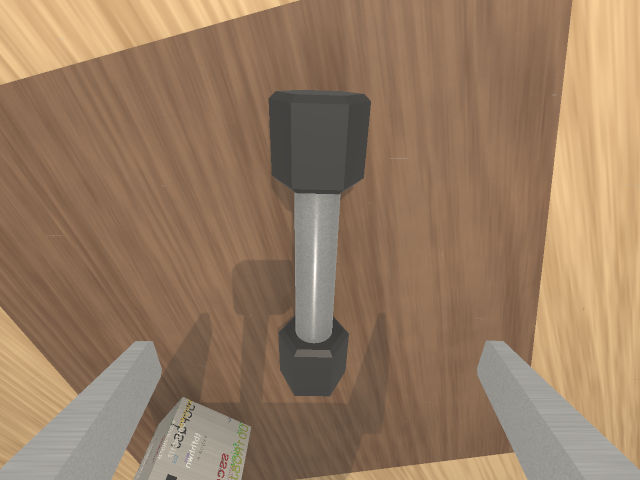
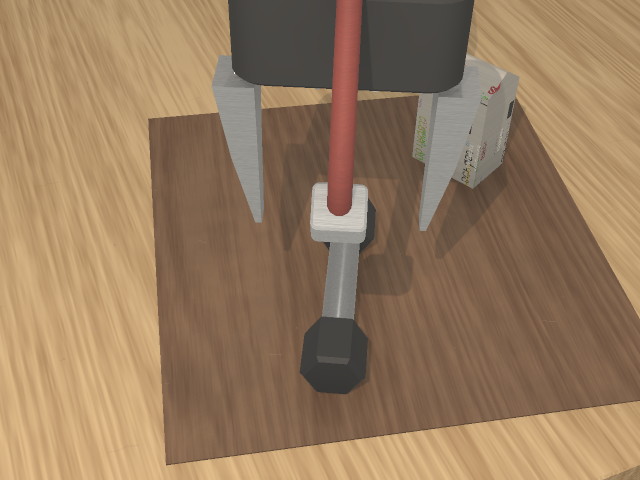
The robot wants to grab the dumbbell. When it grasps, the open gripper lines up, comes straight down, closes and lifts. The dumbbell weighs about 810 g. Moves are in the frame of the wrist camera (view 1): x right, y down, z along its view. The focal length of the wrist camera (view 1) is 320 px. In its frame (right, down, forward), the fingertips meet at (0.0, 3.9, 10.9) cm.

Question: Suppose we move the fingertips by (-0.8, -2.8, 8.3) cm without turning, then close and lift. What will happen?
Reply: It's held firmly, and lifts cleanly.
